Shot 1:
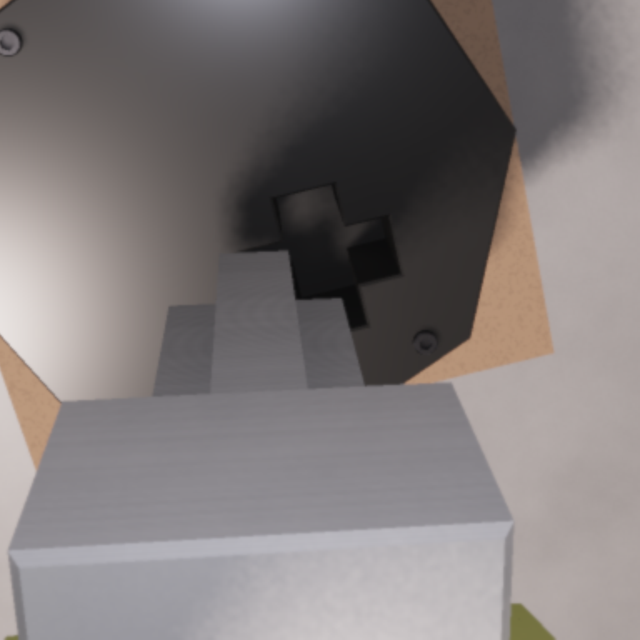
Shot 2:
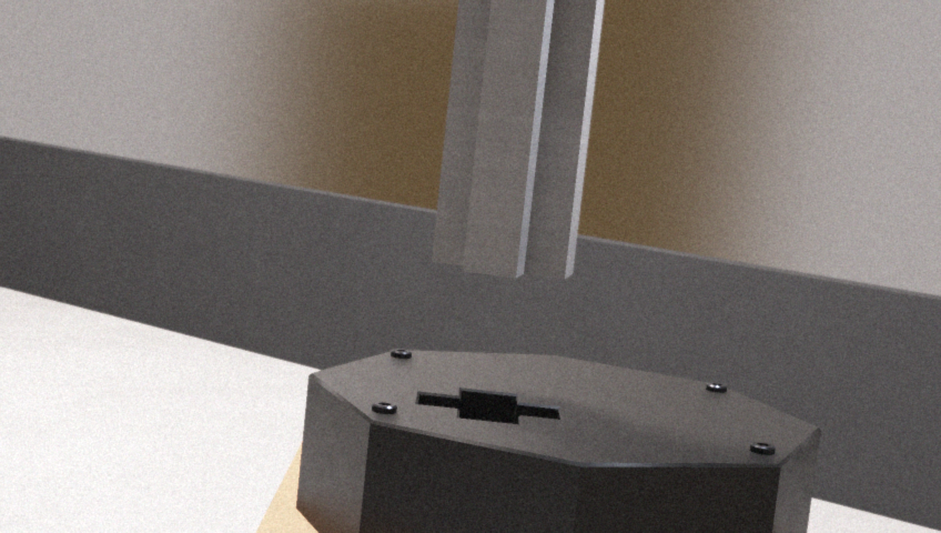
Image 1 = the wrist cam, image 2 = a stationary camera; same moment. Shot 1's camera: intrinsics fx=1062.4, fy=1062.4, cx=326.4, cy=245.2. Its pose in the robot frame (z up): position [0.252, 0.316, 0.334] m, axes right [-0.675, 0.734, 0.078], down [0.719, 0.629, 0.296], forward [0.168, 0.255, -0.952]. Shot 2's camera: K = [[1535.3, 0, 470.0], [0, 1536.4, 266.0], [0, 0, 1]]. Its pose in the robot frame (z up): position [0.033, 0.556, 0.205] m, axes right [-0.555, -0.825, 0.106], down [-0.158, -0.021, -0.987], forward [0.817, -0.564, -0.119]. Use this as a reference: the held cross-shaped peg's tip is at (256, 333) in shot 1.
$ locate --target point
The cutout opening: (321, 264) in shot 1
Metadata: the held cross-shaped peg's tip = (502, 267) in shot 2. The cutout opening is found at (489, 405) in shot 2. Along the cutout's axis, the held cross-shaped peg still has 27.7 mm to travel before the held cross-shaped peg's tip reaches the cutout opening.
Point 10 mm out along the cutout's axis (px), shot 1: (325, 280)
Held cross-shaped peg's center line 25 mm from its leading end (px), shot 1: (259, 396)
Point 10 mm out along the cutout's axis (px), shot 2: (494, 358)
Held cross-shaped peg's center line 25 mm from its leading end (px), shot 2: (515, 152)
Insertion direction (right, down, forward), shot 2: [-0.11, 0.99, 0.12]
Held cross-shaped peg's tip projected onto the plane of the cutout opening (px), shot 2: (488, 392)
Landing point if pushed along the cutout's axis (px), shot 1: (254, 280)

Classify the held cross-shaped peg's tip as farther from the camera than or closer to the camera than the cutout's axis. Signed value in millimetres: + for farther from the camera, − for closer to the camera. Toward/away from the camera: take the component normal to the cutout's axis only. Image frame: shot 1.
+1.5

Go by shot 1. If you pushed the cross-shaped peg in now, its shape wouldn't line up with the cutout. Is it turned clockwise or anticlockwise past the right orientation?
It's turned clockwise past it.

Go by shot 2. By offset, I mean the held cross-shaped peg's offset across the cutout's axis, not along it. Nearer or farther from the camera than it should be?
farther
